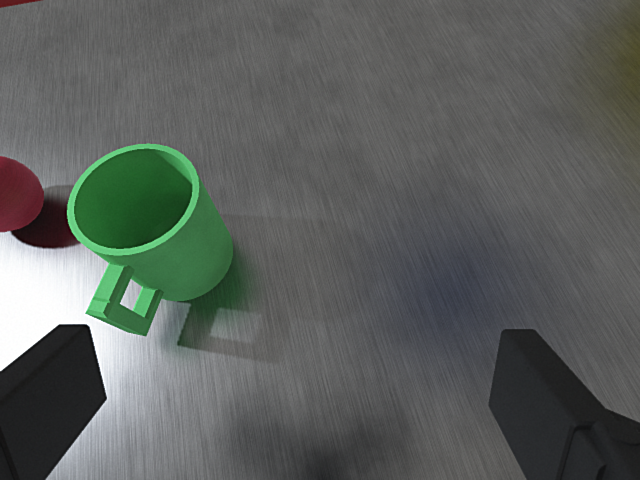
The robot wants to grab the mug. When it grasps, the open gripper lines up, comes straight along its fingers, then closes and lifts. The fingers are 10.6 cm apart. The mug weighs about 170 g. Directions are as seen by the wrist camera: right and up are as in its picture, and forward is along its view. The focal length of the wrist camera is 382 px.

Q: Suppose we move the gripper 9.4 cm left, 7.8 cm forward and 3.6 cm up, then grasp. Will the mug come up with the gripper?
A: No

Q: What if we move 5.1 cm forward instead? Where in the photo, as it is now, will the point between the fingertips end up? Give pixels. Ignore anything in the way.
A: (302, 324)

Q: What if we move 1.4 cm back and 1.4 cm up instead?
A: (289, 323)

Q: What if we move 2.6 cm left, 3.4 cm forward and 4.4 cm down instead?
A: (228, 457)
